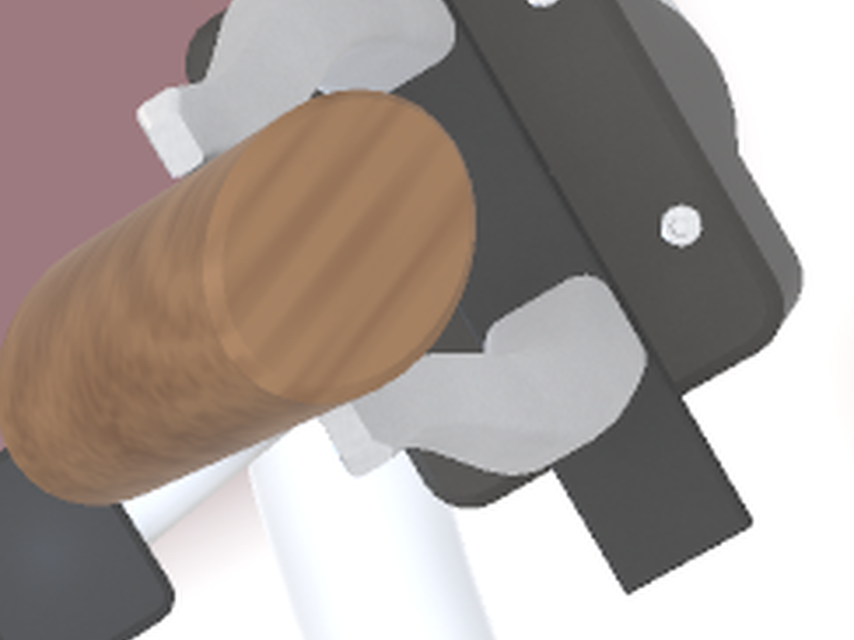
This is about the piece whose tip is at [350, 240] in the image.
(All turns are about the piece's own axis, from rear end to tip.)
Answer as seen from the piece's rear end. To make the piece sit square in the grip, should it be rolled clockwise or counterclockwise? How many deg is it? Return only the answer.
19° counterclockwise
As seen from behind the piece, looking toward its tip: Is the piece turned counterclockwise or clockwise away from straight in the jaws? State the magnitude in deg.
19° clockwise
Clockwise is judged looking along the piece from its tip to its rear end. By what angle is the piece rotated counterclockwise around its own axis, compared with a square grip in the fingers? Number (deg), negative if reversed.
19
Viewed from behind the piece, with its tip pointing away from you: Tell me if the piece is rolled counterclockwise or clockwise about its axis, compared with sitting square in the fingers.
clockwise
